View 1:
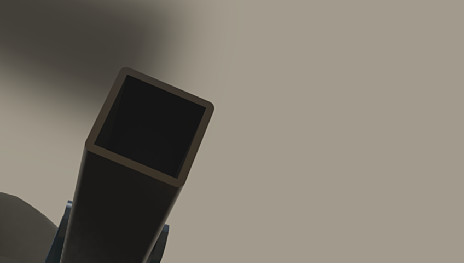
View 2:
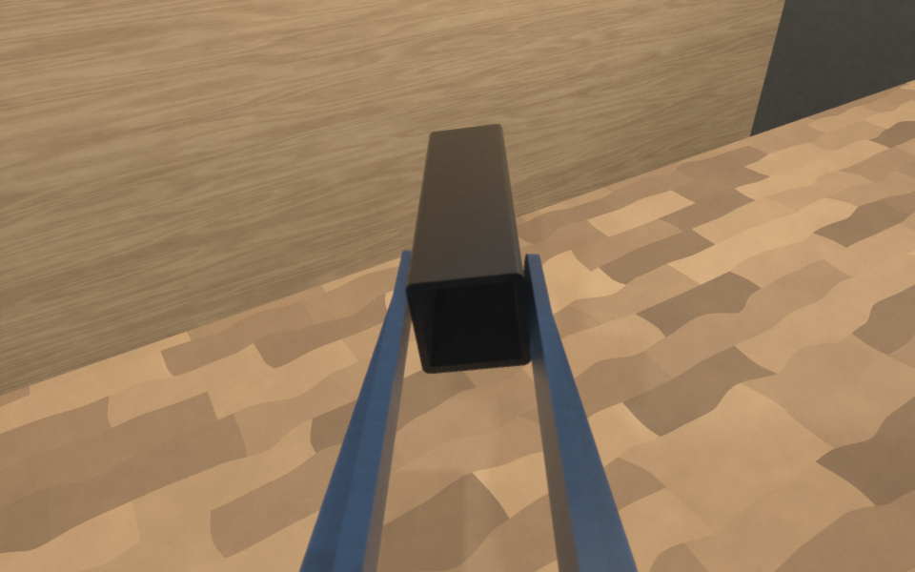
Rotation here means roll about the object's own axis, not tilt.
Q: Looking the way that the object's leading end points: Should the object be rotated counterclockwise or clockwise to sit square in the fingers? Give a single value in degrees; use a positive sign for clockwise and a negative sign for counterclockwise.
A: +9.0
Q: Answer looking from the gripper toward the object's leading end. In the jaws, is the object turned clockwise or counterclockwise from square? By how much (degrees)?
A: Counterclockwise, 9.0°
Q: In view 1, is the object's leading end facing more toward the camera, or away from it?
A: Toward
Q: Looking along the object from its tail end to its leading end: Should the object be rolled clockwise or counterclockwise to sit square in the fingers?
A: Clockwise
